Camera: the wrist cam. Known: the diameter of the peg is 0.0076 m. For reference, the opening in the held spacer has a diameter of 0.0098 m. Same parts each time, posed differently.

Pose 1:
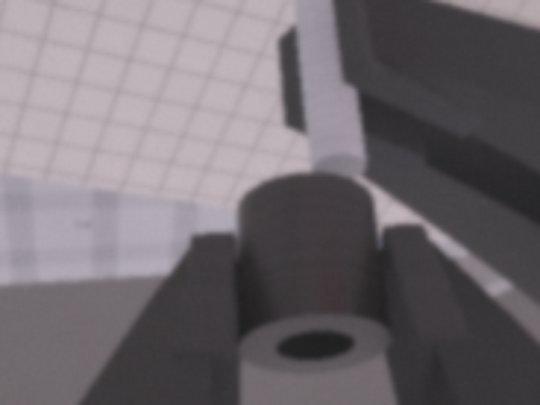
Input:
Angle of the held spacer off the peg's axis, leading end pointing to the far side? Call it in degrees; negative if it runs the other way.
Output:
+3

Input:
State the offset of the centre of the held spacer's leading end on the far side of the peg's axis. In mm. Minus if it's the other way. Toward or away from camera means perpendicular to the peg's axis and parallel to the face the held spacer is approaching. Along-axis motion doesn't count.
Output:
-0.3

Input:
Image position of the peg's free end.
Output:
x=338, y=168

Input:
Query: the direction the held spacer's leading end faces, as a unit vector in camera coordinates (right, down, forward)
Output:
[-0.08, -0.83, 0.55]

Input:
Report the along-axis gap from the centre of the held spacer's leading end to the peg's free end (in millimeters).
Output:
5.7 mm

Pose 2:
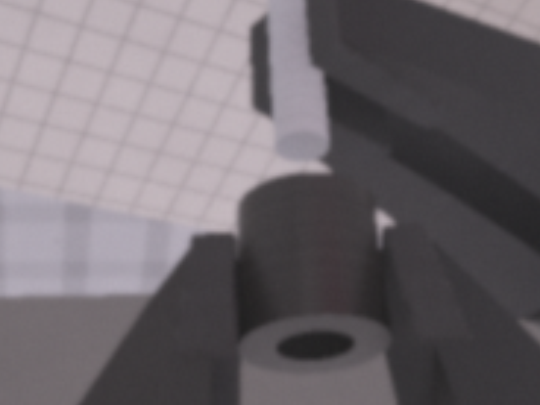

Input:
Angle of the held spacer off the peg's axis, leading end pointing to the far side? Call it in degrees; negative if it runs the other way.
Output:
0

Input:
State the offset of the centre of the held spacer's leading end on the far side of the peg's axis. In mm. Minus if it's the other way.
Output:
0.0

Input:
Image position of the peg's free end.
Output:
x=301, y=146

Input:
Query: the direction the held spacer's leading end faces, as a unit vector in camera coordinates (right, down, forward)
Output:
[-0.08, -0.83, 0.55]

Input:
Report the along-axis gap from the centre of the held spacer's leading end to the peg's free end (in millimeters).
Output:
10.0 mm

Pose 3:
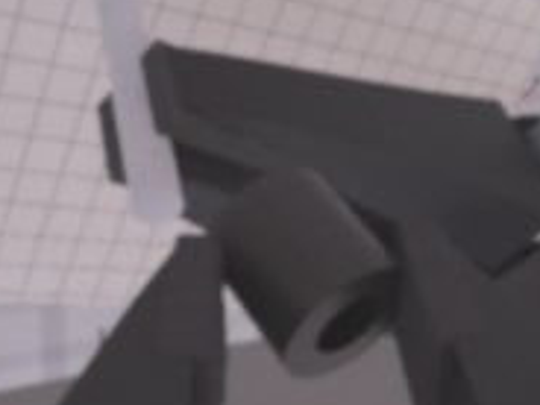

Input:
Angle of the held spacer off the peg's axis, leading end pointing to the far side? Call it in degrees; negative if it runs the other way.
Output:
+5

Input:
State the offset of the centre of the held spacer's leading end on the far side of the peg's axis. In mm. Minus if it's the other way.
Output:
-11.7

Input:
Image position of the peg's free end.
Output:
x=158, y=209

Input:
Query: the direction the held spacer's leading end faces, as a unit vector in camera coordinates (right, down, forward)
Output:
[-0.56, -0.61, 0.55]

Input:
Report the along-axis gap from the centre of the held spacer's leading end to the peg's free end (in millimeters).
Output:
14.3 mm

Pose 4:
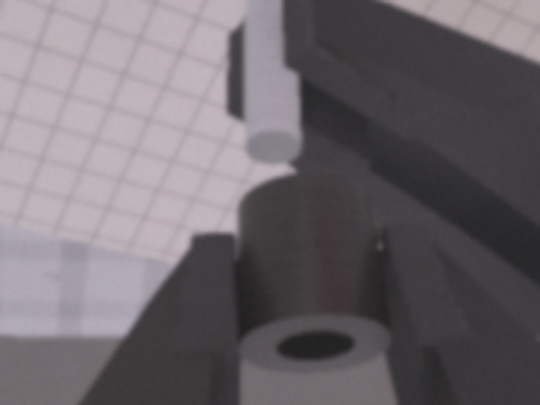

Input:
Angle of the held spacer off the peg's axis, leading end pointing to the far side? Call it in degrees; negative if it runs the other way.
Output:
-4

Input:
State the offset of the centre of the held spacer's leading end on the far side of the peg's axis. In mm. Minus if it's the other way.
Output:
+3.2

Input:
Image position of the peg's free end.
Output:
x=272, y=148

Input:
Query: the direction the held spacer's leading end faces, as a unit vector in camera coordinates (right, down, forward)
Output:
[-0.08, -0.83, 0.55]

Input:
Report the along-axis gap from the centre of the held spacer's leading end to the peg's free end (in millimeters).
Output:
7.9 mm
